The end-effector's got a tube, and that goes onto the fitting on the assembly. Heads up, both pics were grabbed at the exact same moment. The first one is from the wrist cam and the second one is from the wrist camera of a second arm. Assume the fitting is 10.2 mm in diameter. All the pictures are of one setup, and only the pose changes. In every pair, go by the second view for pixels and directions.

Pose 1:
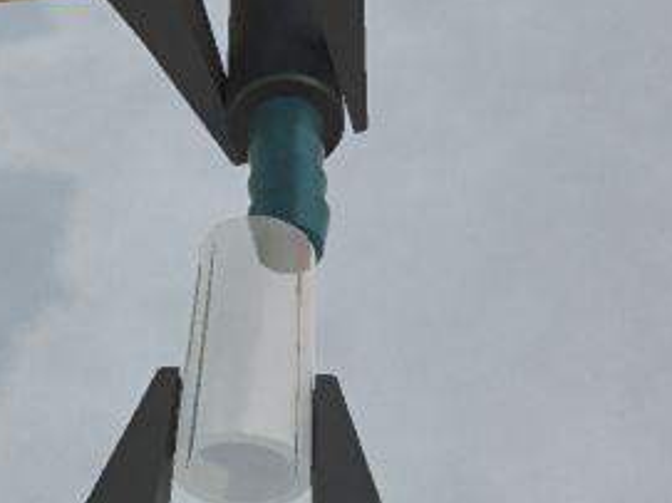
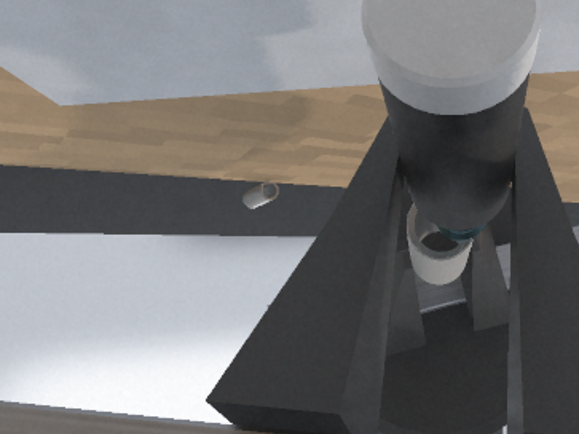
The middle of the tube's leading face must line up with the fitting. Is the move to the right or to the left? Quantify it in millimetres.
right, 4 mm
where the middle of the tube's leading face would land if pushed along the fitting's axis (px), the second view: x=440, y=223

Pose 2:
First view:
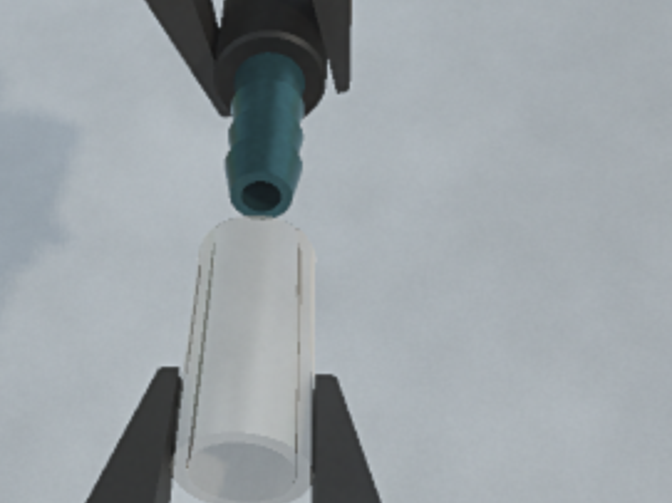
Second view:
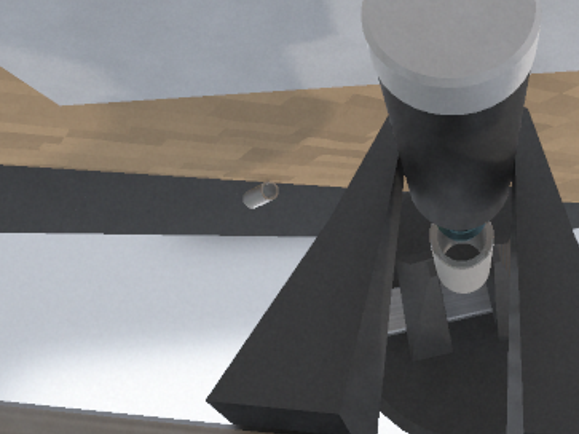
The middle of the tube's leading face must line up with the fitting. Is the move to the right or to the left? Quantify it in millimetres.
0 mm
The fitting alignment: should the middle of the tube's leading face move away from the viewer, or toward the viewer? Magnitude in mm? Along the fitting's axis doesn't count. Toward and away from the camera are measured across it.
0 mm
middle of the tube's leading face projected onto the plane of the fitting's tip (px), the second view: x=460, y=221

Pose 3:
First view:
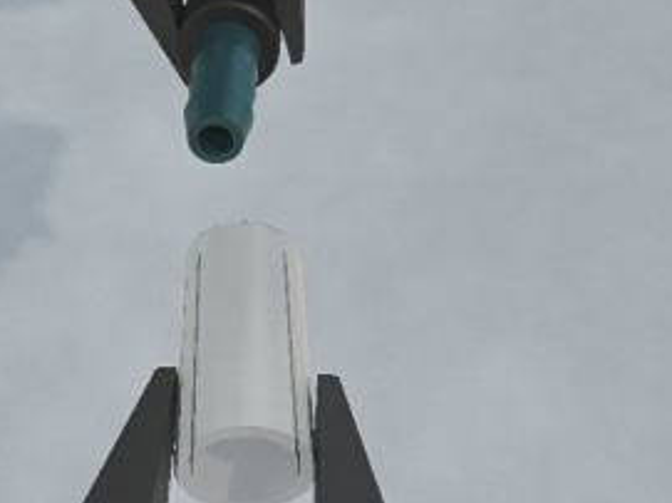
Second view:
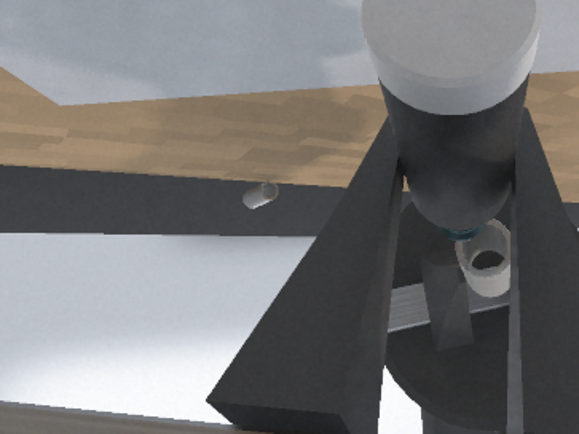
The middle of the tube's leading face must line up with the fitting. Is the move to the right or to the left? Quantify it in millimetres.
left, 5 mm
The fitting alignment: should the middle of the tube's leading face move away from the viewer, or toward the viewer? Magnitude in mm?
toward, 1 mm
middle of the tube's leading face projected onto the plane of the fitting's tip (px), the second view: x=487, y=216

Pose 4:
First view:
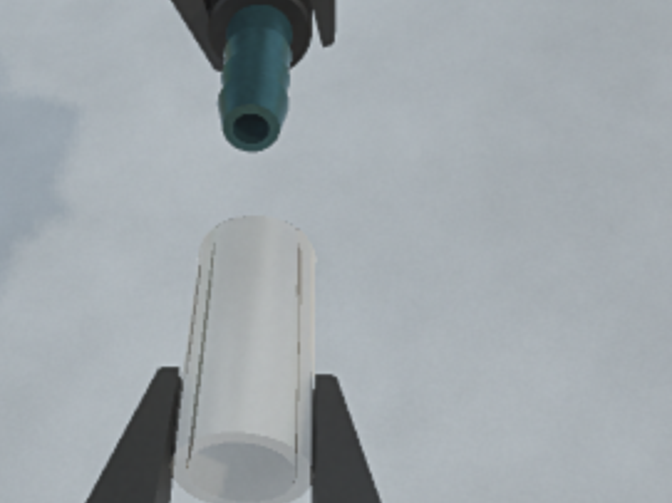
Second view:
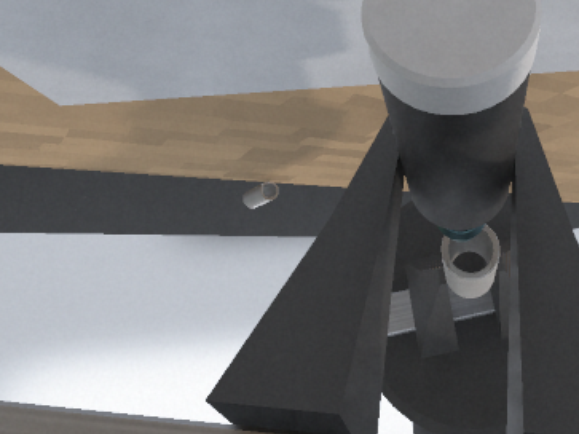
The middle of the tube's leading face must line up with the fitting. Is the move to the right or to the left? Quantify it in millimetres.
left, 2 mm
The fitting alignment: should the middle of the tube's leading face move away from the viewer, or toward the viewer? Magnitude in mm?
0 mm
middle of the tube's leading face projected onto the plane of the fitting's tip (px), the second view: x=470, y=218
